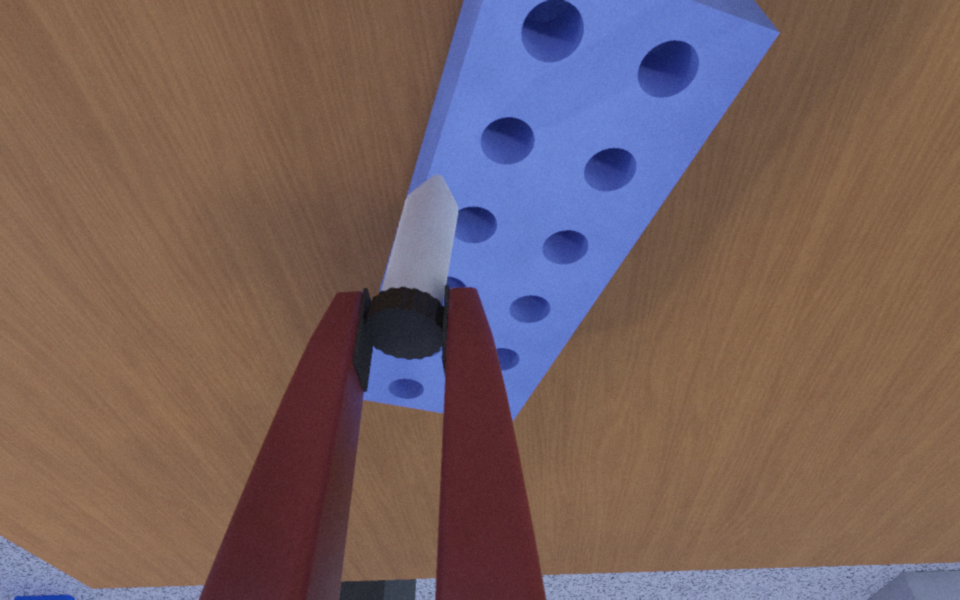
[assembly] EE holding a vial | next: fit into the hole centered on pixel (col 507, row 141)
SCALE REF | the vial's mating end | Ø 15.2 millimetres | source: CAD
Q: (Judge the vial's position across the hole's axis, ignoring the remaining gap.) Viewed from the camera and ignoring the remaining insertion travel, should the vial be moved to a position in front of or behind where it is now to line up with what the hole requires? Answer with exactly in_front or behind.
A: in_front
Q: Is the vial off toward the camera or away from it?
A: away
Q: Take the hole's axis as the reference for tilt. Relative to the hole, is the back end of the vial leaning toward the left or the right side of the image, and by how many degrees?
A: Toward the left side, 5.3 degrees
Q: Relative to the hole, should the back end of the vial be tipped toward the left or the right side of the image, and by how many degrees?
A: Toward the right side, 5.3 degrees
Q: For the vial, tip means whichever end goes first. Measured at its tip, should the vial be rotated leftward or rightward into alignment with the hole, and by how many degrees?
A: Leftward, 5.3°
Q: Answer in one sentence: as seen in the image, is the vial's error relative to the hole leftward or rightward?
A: Its error is leftward.
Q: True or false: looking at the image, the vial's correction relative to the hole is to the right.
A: True
